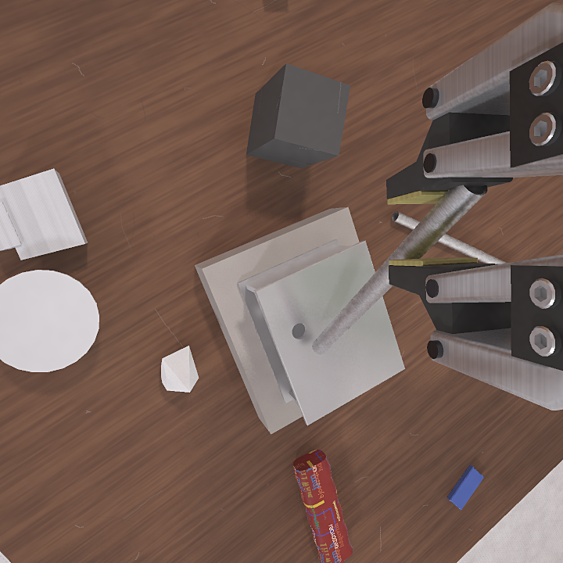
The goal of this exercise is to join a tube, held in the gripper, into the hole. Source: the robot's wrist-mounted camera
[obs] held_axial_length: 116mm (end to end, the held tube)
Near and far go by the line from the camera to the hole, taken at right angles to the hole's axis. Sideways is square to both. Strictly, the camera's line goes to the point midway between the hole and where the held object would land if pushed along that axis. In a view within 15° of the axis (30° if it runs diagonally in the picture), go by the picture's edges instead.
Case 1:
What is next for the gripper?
Swing the tube's tail end 28° down in the image and 23° away from the camera, pivoting on its leading end. Move the tube 0.18 cm up in the image and 0.95 cm towards the camera. Then slide it straight in.

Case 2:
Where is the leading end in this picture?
(319, 347)

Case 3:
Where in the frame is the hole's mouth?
(299, 331)

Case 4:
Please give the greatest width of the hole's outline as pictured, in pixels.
17

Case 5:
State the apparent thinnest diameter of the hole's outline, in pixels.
15

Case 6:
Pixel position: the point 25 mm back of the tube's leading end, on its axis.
(338, 326)

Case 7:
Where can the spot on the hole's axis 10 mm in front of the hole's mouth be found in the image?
(308, 336)

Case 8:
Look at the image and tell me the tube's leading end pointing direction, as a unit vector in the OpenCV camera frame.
[-0.26, 0.48, 0.84]

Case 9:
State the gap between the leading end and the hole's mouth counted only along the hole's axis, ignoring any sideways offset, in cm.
0.76

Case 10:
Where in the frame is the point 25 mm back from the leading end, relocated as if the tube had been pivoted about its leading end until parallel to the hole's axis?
(345, 362)

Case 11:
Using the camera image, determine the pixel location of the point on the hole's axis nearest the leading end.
(306, 334)

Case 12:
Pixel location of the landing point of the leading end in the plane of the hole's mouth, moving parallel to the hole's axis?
(312, 343)
